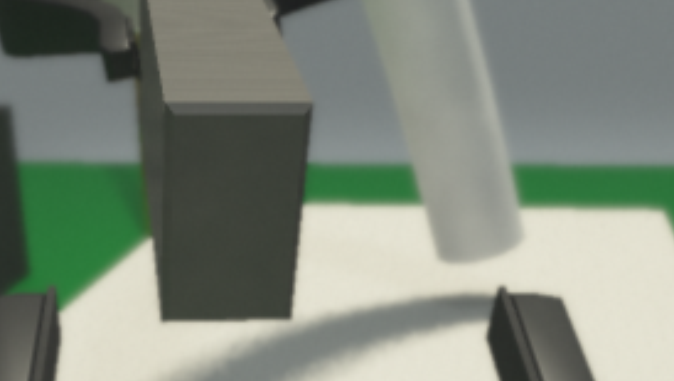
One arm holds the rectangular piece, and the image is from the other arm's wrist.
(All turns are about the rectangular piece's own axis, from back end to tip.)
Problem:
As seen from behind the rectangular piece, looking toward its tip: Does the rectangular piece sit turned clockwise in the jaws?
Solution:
no
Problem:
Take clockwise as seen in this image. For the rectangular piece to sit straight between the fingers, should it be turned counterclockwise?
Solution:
yes
